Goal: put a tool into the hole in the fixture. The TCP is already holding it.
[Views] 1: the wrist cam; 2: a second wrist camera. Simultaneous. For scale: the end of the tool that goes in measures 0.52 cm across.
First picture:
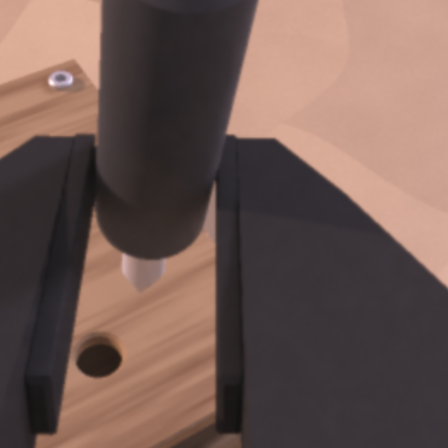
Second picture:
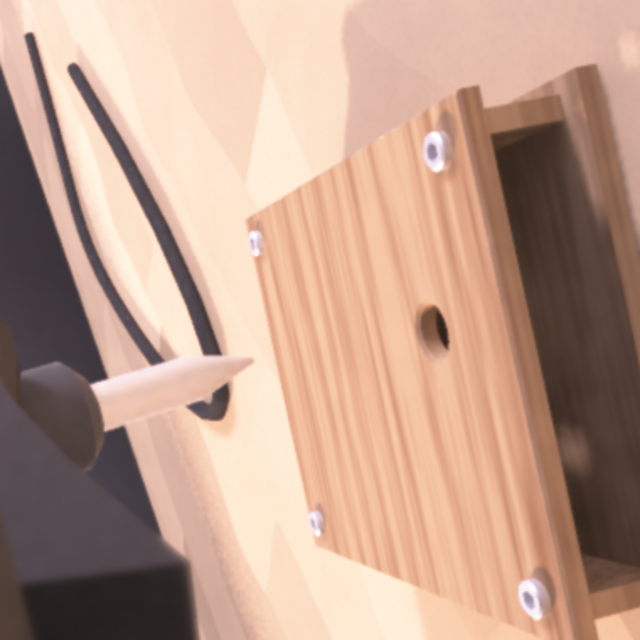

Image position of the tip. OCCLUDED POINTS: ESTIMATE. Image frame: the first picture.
[140, 290]
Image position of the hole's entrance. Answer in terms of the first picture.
[99, 355]
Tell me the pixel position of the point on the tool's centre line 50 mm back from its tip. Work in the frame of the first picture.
[170, 66]
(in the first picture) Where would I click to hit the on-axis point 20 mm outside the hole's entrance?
[95, 276]
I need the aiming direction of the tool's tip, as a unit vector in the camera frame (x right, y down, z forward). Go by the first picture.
[-0.15, 0.54, 0.83]
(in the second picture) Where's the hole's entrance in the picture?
[431, 332]
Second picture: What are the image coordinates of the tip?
[252, 360]
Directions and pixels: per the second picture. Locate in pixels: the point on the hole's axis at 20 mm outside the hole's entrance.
[285, 365]
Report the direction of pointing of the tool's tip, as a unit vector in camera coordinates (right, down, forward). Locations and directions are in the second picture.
[0.89, -0.26, 0.36]
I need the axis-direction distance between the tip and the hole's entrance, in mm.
27.1 mm
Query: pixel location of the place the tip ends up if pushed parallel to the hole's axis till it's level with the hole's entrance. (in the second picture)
[466, 312]
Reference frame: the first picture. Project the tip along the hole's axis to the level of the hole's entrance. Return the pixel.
[139, 397]
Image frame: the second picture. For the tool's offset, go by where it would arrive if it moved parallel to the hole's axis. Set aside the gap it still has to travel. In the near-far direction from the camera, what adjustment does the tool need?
Move it farther from the camera.
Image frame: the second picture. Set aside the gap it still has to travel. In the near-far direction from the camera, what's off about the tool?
It's too near the camera.
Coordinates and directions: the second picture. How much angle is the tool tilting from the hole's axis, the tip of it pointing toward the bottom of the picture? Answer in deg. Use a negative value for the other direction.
-4
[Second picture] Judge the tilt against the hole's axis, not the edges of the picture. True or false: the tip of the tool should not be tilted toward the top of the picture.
True
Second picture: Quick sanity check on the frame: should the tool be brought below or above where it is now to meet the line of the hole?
Below
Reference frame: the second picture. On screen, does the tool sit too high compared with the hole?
Yes
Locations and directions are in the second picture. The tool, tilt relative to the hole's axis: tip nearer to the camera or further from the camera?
Further
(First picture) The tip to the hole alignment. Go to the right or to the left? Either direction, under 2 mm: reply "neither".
Left
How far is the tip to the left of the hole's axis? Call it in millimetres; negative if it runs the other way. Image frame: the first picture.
-5.8
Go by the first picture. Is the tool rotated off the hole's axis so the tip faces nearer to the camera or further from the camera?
Further
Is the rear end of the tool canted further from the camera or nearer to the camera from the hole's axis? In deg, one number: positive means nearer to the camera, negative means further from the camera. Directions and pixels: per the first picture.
+13
